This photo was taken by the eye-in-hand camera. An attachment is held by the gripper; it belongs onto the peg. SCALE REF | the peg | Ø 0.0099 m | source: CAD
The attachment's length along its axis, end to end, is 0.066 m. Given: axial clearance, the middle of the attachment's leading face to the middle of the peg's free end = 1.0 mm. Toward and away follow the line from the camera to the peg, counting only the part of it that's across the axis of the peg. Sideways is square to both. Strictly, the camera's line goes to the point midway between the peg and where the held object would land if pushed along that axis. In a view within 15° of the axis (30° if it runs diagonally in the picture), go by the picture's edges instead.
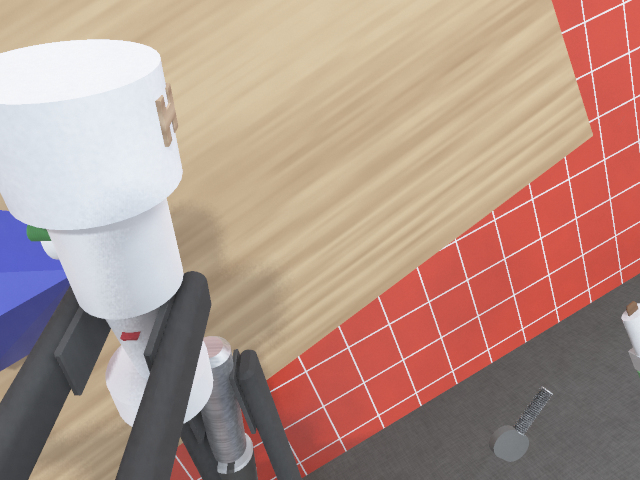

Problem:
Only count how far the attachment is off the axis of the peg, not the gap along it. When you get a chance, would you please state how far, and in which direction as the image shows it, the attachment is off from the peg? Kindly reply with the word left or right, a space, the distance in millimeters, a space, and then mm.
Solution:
left 10.6 mm

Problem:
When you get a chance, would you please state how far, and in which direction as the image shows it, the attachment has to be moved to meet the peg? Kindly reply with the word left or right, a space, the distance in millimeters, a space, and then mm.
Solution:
right 10.6 mm

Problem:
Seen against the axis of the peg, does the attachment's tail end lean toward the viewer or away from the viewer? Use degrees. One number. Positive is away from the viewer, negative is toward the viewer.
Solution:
-2

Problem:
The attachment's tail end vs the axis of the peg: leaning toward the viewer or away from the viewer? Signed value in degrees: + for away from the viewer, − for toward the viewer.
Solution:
-2

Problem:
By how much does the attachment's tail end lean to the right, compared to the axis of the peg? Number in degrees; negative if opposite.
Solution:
-1

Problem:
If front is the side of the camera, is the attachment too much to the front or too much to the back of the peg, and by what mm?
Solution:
Too much to the front, 8.8 mm.
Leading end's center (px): [166, 388]
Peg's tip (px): [208, 347]
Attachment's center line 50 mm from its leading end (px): [98, 179]
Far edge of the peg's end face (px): [205, 337]
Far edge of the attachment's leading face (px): [159, 354]
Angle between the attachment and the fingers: 89°
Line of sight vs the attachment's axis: 38°
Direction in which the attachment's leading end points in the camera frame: [0.01, 0.79, 0.61]
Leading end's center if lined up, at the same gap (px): [207, 343]
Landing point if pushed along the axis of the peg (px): [166, 392]
